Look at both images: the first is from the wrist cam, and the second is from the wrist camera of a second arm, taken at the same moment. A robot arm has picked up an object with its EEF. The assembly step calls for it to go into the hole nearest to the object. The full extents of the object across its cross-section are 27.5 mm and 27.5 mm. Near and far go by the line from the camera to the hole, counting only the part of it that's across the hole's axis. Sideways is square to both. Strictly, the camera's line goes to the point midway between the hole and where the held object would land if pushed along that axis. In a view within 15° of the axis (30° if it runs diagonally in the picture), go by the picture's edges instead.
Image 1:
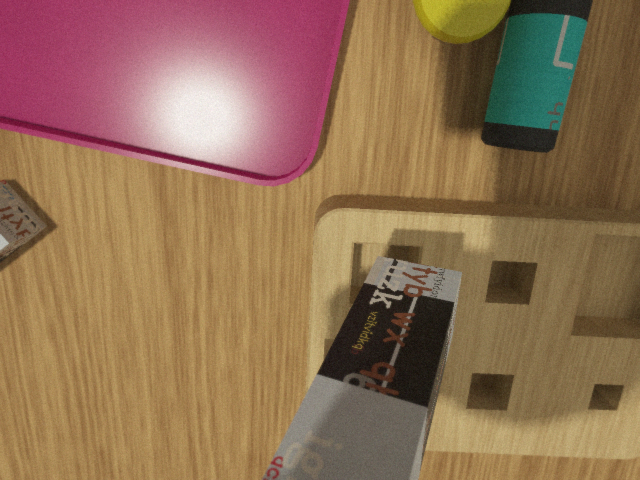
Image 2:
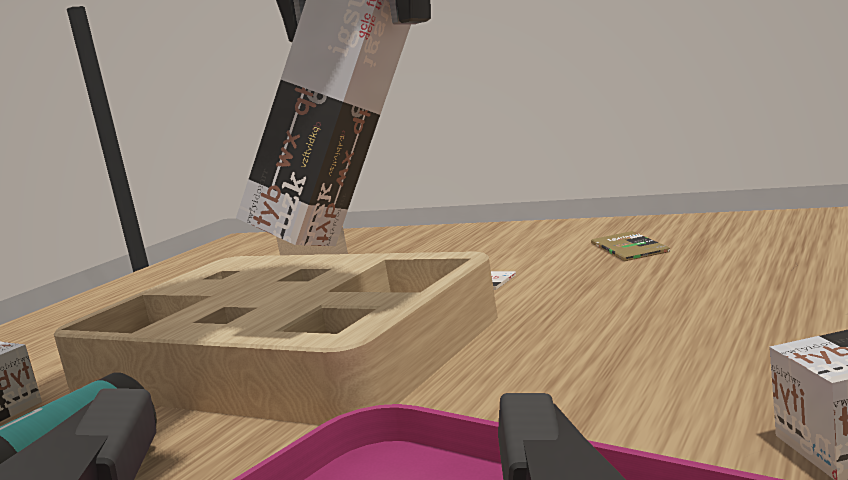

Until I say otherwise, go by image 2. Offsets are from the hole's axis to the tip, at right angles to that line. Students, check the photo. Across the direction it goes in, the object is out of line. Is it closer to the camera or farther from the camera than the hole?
Closer
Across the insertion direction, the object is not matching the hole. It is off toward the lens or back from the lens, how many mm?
Toward the lens, 3 mm.
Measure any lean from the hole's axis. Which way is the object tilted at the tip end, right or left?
Left
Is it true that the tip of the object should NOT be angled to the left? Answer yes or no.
yes
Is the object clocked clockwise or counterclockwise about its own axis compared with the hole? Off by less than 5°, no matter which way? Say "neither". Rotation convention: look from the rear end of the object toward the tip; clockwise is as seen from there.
neither
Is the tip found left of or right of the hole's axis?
left
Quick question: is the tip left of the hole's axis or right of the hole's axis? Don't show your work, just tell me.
left
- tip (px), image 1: (416, 295)
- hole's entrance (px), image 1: (384, 276)
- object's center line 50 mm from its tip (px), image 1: (372, 416)
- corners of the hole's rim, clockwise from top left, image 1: (354, 243), (420, 247), (412, 307), (349, 304)
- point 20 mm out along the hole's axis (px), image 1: (391, 295)
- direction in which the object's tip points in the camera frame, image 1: [0.39, -0.53, 0.75]
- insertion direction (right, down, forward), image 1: [0.00, -0.29, 0.96]
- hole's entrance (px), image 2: (328, 318)
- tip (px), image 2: (286, 232)
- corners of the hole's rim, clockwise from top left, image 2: (278, 330), (321, 305), (377, 306), (336, 332)
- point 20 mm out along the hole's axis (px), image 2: (318, 269)
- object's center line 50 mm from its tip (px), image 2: (329, 104)
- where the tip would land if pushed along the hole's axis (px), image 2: (306, 325)
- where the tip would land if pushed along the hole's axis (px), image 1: (397, 259)
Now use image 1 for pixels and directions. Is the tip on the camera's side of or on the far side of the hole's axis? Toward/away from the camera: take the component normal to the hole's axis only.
camera's side
